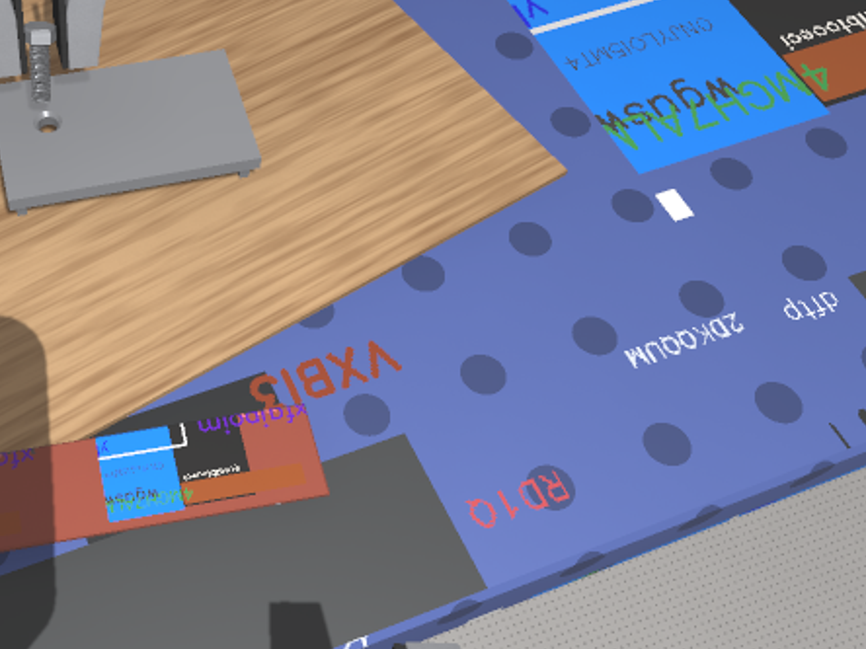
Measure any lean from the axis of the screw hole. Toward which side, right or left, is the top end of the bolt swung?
right
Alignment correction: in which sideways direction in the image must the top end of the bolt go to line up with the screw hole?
Left
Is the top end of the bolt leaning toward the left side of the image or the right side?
Right side
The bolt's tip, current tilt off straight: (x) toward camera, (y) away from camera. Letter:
x
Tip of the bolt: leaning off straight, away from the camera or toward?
Toward
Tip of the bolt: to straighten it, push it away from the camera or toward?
Away
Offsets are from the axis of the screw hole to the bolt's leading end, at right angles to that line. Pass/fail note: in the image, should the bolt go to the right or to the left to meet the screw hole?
To the right
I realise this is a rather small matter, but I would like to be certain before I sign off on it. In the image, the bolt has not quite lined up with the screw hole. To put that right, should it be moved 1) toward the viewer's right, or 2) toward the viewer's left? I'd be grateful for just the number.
1
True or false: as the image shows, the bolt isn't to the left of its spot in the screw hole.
False
